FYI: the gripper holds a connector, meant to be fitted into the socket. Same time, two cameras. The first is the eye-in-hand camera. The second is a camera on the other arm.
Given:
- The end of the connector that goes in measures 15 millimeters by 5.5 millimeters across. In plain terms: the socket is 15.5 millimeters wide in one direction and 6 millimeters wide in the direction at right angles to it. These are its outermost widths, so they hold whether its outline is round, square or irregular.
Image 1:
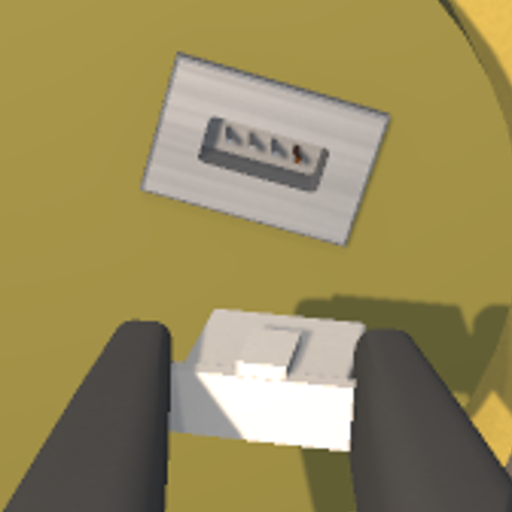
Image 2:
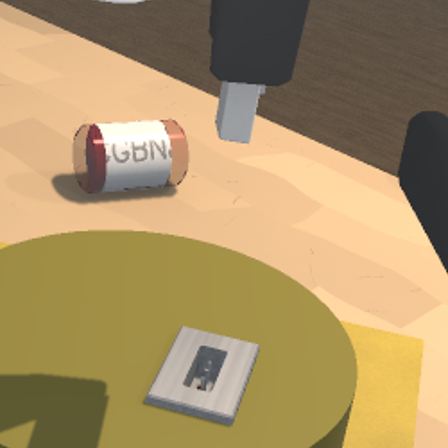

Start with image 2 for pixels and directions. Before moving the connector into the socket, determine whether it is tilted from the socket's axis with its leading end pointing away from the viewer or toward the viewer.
toward
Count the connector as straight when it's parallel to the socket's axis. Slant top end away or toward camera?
toward
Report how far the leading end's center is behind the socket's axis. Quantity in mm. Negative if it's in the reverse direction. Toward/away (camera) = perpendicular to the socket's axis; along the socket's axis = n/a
-1.4
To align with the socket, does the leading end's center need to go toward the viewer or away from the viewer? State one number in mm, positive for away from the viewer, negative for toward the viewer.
1.4
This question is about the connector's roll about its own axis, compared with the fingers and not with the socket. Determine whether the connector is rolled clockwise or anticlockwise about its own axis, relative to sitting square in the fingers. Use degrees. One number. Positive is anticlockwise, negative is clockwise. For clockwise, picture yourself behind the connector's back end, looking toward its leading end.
0.0
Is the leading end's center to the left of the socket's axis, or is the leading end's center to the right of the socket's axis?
left
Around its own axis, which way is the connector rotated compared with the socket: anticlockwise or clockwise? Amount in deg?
anticlockwise, 14.3°
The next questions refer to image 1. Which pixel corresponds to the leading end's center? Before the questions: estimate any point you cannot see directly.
(287, 341)
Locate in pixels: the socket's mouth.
(263, 155)
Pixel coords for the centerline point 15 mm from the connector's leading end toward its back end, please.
(263, 399)
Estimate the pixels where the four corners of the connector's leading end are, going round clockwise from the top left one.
(213, 307), (366, 322), (361, 375), (211, 359)
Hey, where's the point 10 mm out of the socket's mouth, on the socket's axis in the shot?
(265, 181)
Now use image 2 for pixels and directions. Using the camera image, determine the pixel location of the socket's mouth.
(205, 367)
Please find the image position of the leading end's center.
(231, 133)
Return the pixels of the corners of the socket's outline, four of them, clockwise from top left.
(200, 344), (228, 351), (211, 392), (181, 385)
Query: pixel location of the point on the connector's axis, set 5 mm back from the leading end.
(236, 106)
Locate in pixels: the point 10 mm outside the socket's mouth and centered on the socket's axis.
(211, 327)
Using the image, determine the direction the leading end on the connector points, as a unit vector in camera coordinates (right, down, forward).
[-0.14, 0.94, 0.30]
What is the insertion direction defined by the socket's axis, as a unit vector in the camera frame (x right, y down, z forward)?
[-0.07, 0.88, 0.47]
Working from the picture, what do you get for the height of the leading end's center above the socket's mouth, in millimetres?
52.7 mm
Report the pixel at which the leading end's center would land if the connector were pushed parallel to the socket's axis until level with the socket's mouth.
(198, 370)
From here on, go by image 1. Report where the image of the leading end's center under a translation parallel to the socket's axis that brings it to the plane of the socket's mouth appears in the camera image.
(273, 166)
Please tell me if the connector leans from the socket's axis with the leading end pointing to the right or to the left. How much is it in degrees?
right, 10.0°
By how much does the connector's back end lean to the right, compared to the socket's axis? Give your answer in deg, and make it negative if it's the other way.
-10.0
